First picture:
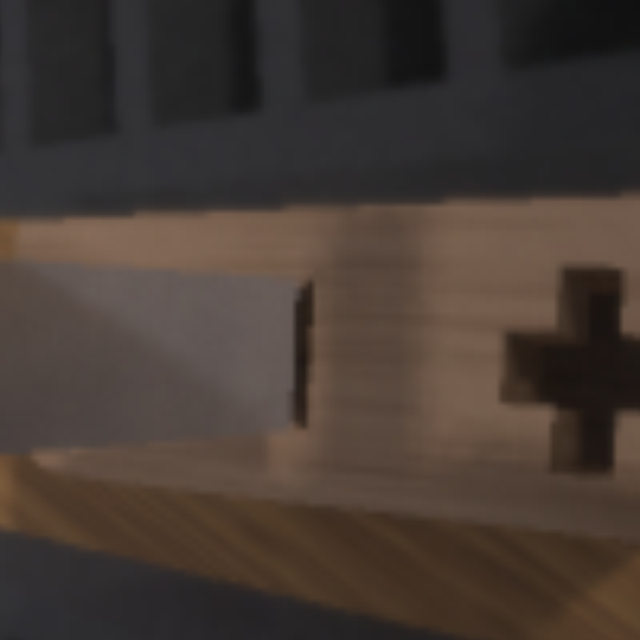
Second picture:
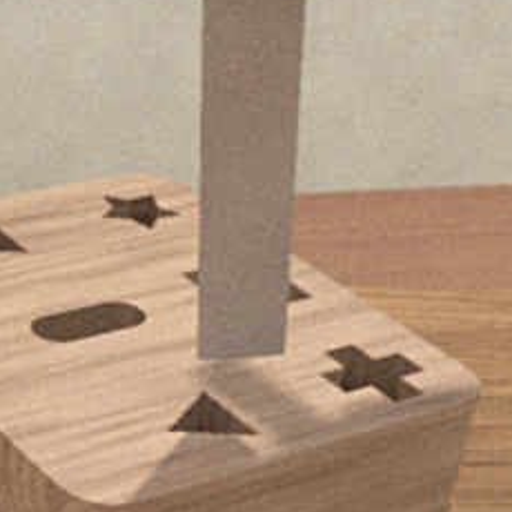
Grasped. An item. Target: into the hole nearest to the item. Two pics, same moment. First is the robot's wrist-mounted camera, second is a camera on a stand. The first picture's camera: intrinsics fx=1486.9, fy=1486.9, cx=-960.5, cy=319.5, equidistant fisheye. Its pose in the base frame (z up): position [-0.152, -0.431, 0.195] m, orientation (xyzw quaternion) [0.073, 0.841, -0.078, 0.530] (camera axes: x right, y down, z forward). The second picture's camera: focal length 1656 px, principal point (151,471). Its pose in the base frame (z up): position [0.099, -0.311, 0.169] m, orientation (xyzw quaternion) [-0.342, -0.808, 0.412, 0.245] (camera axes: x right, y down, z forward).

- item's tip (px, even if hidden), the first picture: (264,352)
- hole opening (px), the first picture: (272,353)
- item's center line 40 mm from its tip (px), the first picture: (47,354)
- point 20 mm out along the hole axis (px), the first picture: (216,345)
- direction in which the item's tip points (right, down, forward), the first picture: [0.97, 0.01, 0.25]
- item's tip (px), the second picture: (237,346)
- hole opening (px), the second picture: (210,418)
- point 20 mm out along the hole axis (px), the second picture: (226,313)
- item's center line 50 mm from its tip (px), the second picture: (247,73)
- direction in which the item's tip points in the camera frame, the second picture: [0.01, 0.75, 0.66]
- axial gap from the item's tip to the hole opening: 13.3 mm
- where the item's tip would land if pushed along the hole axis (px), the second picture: (226,414)
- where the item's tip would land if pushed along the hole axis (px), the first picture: (298,357)

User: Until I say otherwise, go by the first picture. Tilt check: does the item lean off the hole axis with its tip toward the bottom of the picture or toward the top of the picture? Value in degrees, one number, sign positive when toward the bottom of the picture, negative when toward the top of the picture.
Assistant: -3.6

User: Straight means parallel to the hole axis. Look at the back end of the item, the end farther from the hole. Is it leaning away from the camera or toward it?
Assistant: Away

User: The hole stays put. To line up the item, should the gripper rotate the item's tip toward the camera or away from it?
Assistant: Rotate the tip 10.3° away from the camera.

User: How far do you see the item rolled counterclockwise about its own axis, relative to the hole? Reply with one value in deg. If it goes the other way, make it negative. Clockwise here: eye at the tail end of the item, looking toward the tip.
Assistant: 0.0

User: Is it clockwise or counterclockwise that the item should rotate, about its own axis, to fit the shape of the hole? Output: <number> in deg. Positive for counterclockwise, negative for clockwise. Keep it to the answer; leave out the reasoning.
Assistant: 0.0

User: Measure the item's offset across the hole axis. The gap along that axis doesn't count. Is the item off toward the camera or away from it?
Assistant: toward

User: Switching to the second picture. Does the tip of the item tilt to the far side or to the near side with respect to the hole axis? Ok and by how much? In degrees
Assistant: far side, 9.2°

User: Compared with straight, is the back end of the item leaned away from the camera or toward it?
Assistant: Toward the camera
